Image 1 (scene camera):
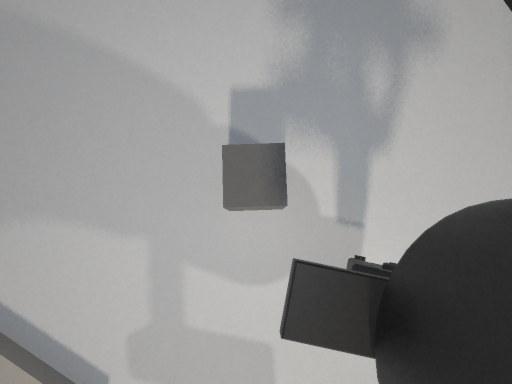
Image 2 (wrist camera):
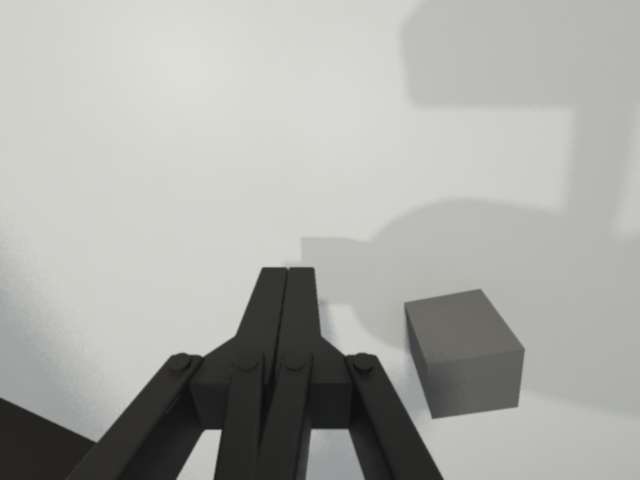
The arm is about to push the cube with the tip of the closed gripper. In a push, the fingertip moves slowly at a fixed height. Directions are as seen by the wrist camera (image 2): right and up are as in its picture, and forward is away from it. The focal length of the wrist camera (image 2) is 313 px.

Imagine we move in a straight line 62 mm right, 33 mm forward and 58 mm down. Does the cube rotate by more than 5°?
Yes.

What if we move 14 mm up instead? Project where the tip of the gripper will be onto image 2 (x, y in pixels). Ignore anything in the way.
(289, 248)

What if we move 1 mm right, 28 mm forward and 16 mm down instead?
(297, 314)

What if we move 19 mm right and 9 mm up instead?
(342, 261)
